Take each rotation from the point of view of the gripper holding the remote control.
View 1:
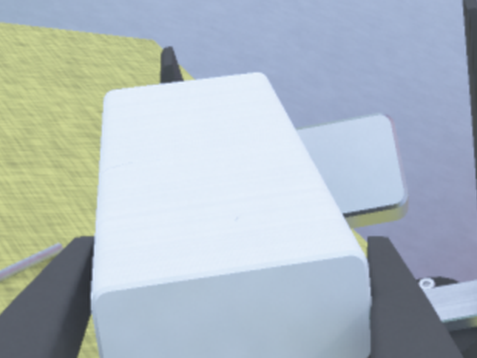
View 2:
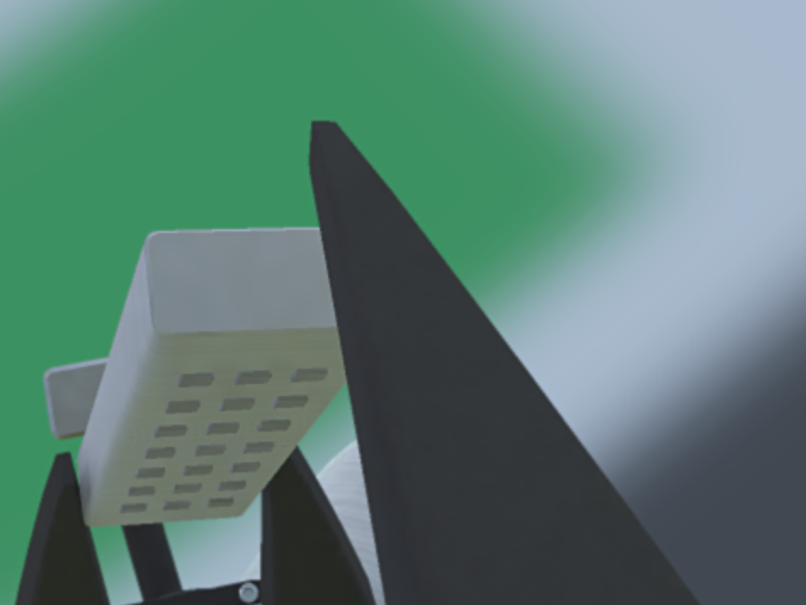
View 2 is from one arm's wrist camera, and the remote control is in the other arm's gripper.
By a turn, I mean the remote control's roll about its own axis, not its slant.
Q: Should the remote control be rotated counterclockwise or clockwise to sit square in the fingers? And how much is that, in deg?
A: Clockwise, 5°
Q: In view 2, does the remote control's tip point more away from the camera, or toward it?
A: Toward
